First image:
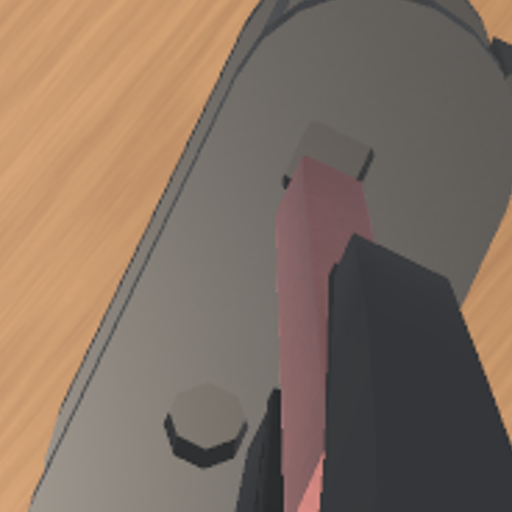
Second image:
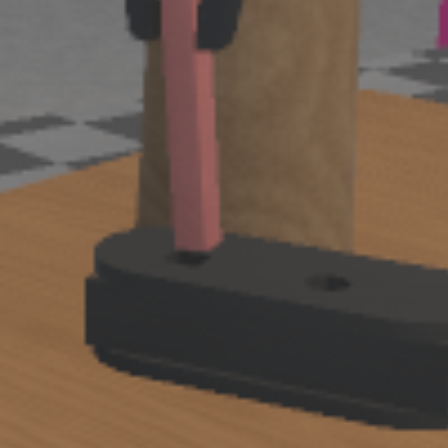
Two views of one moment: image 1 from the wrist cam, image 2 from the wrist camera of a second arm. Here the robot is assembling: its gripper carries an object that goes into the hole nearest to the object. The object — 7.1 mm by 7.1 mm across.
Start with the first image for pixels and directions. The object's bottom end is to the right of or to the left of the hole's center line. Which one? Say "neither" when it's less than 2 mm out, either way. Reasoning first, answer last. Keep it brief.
Leading end at (319, 201), hole at (328, 168)
Gap along the axis ≈ 3.1 mm
Pushed straight in, it lands at (319, 189)
Its miss has a component of 9.2 px to the left
Scale that way ≈ 9.48 px/mm
Offset = 9.2 / 9.48 = 1.0 mm
Answer: neither
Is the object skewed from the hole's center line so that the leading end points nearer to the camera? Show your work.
If it were straight, the object would be seen about 22° from end-on
It's seen about 18° from end-on
Its back end leans 22 - 18 = 4° nearer to the camera, so its leading end points further from the camera
Answer: No
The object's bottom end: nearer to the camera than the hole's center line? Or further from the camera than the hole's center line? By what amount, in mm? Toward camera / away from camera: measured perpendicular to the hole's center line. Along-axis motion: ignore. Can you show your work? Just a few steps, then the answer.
The first image: leading end at (319, 201), hole at (328, 168)
The second image: leading end at (198, 244), hole at (186, 258)
Let g be the gap along the axis, d the offset away from the first image's camera, and s the offset to the right in the first image
s ≈ -1.0 mm
In the first image it looks 3.1 mm out along the axis: 0.36 g + 0.93 d + 0.01 s = 3.1
In the second image it looks 2.7 mm out along the axis: 0.95 g + 0.01 d + 0.32 s = 2.7
Solving: g = 3.2 mm, d = 2.1 mm
Answer: Further, 2.1 mm
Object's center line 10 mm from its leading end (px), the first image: (323, 235)
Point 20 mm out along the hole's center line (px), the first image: (329, 253)
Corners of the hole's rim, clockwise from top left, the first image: (311, 118), (377, 150), (345, 218), (278, 186)
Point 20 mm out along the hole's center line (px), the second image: (189, 158)
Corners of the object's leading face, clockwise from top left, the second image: (173, 248), (189, 238), (222, 241), (207, 251)
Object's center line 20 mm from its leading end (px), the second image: (192, 143)
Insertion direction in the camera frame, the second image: [-0.03, 0.96, 0.27]
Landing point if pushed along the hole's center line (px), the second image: (197, 260)
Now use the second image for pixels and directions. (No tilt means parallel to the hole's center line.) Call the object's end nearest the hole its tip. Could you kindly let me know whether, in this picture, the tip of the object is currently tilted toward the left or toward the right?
The tip is tilted toward the right.
